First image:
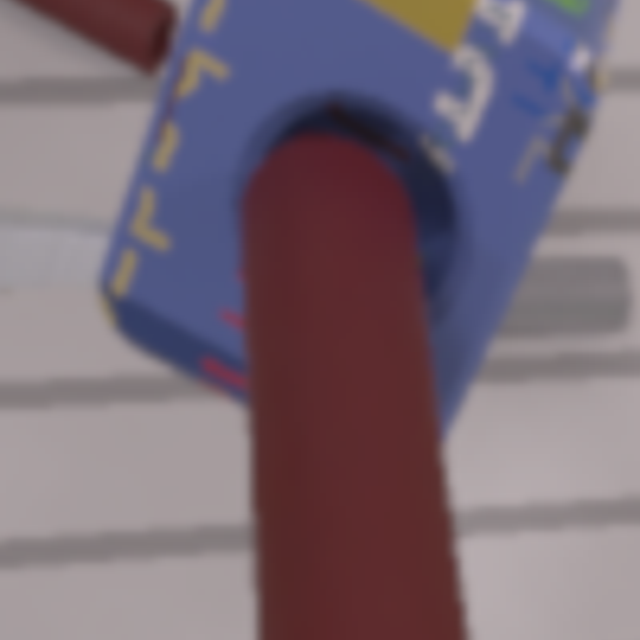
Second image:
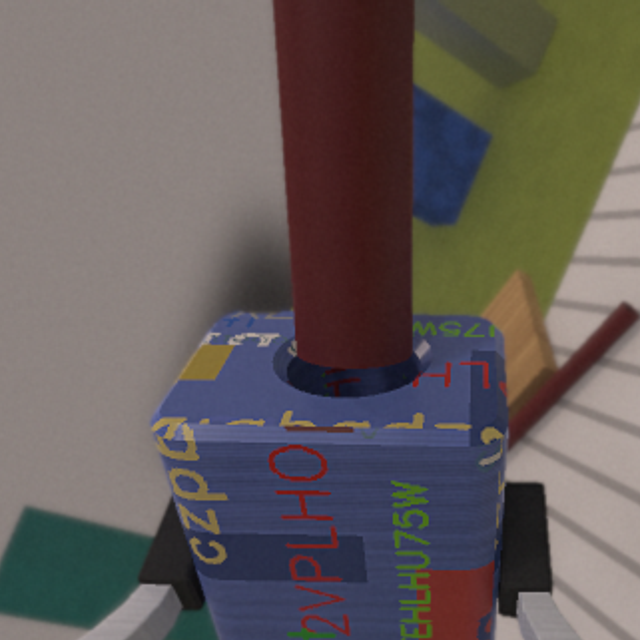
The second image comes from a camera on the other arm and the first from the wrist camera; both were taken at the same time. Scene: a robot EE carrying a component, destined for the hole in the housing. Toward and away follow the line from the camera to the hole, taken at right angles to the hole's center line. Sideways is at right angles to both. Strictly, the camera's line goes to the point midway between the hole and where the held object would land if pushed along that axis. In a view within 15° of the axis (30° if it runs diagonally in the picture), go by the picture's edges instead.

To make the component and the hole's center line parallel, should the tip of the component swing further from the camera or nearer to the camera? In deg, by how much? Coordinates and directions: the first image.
1° further

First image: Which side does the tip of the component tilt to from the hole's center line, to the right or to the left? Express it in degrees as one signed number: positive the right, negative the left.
-12

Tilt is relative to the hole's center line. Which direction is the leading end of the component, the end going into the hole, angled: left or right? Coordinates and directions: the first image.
left
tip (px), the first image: (327, 227)
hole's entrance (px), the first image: (353, 225)
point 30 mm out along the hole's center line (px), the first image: (296, 366)
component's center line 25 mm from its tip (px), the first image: (341, 383)
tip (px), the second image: (355, 351)
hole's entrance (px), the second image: (353, 356)
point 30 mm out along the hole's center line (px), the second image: (328, 93)
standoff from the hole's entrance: 1.7 mm
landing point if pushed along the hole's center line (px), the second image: (356, 363)
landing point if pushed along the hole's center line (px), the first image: (330, 220)
